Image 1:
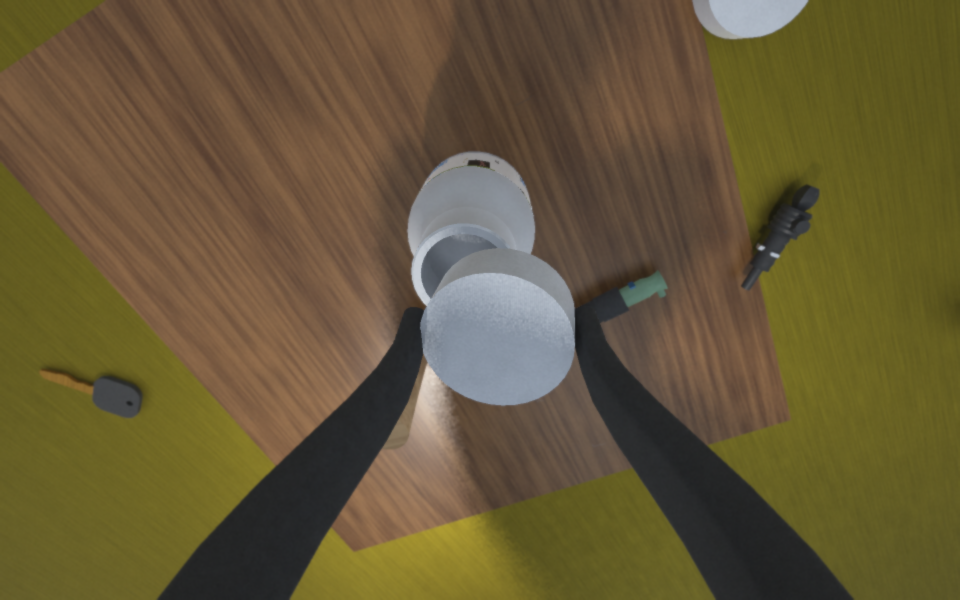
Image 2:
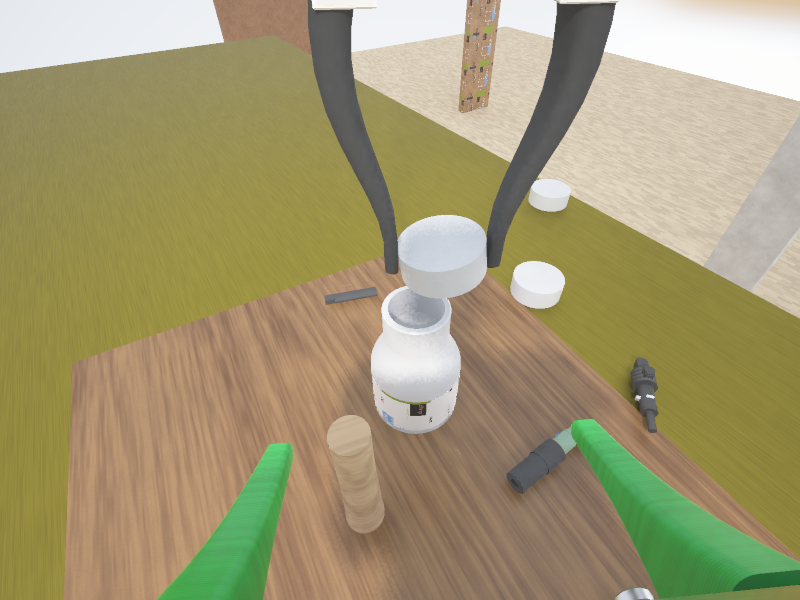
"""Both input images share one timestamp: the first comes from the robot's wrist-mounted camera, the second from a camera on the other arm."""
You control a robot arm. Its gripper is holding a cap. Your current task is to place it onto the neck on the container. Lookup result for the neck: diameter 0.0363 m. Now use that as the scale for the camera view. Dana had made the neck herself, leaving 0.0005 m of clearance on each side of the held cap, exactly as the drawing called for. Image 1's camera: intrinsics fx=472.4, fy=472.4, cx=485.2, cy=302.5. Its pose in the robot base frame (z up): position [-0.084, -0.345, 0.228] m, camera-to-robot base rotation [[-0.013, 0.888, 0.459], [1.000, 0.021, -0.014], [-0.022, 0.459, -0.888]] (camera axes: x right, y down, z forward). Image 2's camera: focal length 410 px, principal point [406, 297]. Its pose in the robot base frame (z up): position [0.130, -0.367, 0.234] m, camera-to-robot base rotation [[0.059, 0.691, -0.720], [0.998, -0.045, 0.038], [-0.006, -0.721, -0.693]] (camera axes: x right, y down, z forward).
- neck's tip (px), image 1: [464, 276]
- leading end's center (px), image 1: [503, 313]
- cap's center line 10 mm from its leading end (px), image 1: [498, 331]
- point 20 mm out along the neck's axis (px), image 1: [460, 303]
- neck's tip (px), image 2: [416, 307]
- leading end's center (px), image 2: [443, 268]
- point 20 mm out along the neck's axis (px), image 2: [416, 278]
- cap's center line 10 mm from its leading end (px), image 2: [441, 252]
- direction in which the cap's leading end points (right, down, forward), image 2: [0.15, 0.69, 0.71]
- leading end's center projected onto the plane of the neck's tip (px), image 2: [440, 306]
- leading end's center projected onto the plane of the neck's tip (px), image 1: [502, 276]

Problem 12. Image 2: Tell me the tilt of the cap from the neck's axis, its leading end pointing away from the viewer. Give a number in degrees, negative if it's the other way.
2

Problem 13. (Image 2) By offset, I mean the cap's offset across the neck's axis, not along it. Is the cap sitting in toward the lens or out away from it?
out

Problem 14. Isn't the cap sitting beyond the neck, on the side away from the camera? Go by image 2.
Yes

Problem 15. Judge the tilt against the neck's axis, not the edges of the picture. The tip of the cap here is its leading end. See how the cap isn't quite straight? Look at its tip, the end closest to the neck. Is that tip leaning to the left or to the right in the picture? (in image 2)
Right

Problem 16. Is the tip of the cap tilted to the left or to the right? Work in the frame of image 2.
The tip is tilted to the right.
